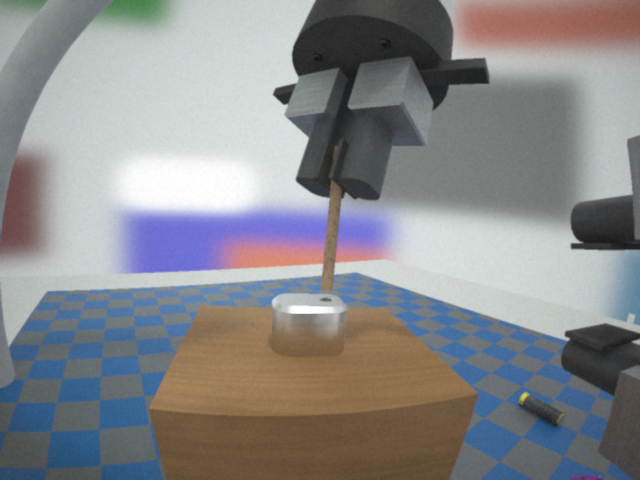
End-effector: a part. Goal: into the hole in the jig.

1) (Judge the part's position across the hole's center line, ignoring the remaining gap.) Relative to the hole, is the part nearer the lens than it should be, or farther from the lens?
Nearer

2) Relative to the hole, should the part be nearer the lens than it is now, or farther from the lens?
Farther

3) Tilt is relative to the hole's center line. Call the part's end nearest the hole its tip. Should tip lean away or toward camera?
away

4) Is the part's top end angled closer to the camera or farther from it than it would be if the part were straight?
It's angled farther from the camera.

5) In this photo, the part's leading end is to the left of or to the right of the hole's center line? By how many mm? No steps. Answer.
0.1 mm left

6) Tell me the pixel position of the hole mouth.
[326, 299]

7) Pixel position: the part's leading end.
[326, 289]

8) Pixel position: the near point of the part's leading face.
[326, 290]

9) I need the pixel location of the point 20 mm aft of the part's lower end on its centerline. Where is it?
[331, 239]

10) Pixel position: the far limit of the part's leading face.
[326, 289]

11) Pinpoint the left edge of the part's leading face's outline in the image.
[320, 289]

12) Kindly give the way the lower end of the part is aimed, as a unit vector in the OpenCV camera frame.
[-0.10, 1.00, 0.01]

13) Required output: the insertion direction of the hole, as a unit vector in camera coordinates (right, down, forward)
[-0.06, 0.99, 0.12]

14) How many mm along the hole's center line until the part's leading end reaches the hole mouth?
5.0 mm

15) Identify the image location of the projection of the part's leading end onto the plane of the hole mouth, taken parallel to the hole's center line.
[325, 301]

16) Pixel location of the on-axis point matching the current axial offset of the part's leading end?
[326, 287]

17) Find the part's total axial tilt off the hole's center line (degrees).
7
